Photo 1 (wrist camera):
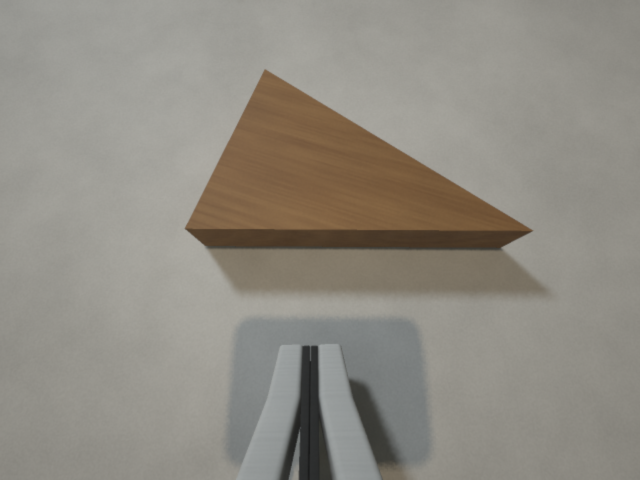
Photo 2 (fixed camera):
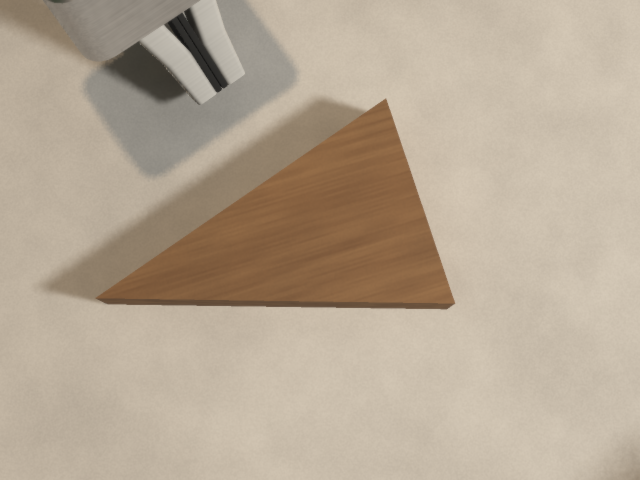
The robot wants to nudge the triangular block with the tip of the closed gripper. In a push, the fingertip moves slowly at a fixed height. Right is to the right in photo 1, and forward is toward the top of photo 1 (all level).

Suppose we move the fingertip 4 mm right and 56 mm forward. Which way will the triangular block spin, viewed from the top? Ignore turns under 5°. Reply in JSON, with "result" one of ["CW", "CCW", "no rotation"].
{"result": "no rotation"}

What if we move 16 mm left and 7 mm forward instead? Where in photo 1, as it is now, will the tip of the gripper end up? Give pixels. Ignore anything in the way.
(264, 333)

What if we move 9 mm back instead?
(310, 386)
